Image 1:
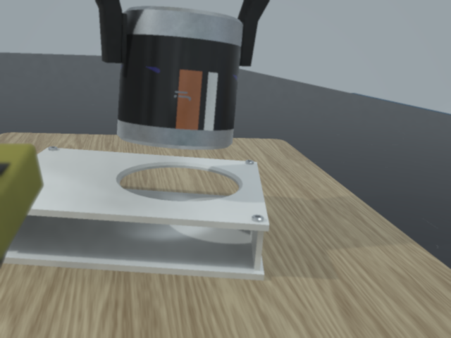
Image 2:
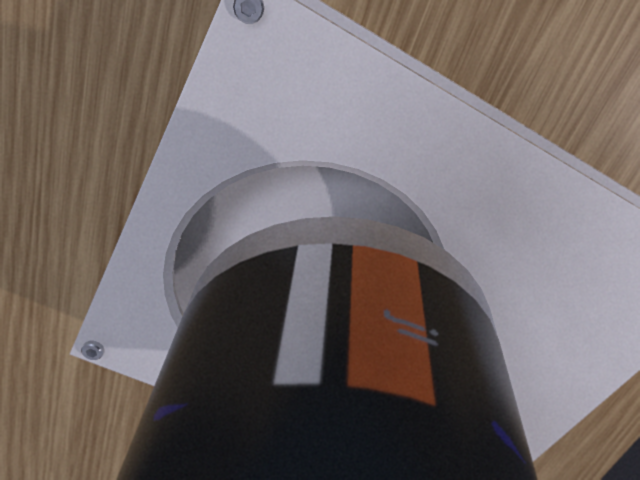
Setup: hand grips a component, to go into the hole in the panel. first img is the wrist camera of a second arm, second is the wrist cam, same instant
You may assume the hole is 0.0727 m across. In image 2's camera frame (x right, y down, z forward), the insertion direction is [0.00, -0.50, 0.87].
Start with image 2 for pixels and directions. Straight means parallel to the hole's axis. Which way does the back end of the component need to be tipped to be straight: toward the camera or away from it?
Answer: The back end needs to be tipped toward the camera.

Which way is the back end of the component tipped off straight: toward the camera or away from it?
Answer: The back end is tipped away from the camera.

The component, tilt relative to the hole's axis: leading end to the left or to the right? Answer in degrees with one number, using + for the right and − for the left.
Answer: +4

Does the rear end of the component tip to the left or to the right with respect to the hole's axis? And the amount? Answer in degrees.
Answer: 4° left

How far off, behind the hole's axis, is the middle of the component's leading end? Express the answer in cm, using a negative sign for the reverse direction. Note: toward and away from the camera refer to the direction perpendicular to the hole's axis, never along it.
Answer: -0.7
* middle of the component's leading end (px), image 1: (175, 141)
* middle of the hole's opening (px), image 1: (180, 179)
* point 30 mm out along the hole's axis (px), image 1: (182, 131)
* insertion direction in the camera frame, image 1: [-0.07, 0.96, 0.28]
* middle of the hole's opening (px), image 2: (306, 293)
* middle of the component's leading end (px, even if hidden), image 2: (337, 336)
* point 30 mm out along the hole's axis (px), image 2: (303, 373)
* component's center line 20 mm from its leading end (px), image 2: (332, 413)
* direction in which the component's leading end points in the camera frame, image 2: [0.07, -0.58, 0.81]
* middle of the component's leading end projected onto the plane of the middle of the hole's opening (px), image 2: (334, 271)
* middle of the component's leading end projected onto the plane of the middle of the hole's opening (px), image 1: (173, 184)

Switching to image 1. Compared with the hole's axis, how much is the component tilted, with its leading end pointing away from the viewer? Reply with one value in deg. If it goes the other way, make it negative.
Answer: -7

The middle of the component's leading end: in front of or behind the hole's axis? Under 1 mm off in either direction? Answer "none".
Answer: in front

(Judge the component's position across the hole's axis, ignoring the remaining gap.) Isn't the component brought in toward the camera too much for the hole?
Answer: Yes
